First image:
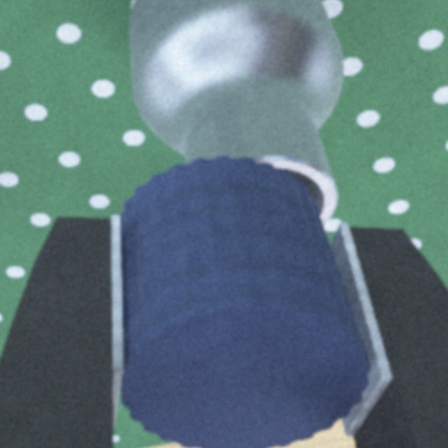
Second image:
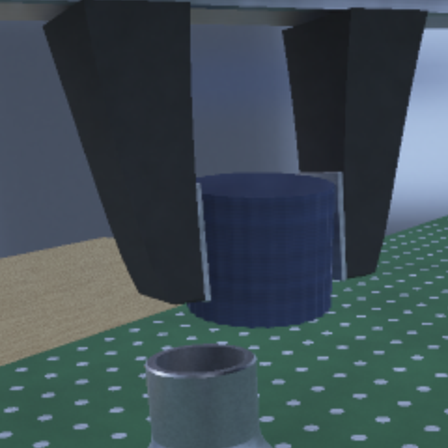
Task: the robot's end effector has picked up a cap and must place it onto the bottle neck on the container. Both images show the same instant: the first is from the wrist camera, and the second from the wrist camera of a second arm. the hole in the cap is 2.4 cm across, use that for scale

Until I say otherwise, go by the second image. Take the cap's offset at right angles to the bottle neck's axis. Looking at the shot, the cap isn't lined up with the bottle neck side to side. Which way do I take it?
Left
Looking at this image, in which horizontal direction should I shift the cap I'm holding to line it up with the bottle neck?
To the left.
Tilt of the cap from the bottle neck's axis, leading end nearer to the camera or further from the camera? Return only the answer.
further
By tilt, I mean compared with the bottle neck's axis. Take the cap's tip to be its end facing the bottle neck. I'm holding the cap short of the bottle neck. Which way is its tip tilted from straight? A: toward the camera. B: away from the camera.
B
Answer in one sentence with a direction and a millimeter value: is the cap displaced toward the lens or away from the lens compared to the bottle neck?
It is displaced 2.6 mm toward the lens.
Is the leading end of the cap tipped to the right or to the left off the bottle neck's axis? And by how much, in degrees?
2 degrees left
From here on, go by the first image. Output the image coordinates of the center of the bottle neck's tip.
(264, 208)
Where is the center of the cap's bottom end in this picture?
(216, 232)
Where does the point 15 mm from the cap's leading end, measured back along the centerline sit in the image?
(232, 321)
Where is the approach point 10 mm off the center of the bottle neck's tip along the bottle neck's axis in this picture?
(275, 259)
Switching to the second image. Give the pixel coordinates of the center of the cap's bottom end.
(259, 304)
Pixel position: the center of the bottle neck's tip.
(200, 358)
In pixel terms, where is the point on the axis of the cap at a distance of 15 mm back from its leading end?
(259, 230)
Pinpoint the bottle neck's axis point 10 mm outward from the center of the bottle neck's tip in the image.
(197, 312)
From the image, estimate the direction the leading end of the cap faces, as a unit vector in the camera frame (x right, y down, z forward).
[-0.01, 0.91, 0.42]
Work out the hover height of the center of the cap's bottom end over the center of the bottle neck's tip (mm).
11.6
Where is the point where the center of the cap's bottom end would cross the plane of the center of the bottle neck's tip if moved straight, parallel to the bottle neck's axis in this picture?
(261, 358)
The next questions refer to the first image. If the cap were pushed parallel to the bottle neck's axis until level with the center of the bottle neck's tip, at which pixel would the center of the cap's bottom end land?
(207, 172)
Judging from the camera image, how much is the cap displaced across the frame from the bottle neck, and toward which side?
7.8 mm toward the left
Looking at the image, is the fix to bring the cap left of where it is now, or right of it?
The fix is to bring it right.
